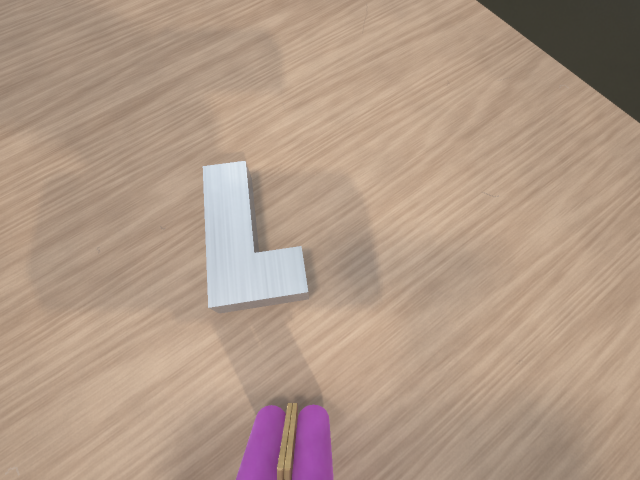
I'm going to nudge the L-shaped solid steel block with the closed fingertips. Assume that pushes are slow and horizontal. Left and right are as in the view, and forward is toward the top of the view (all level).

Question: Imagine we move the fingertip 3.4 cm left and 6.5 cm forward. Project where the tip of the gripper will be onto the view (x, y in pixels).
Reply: [224, 265]

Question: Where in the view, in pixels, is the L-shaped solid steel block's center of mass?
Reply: [244, 244]

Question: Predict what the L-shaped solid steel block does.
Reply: It slides, and turns clockwise by about 15° (seen from above).

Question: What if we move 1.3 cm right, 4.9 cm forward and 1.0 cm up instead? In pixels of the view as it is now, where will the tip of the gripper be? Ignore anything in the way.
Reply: [325, 295]

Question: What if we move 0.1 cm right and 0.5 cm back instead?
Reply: [294, 432]
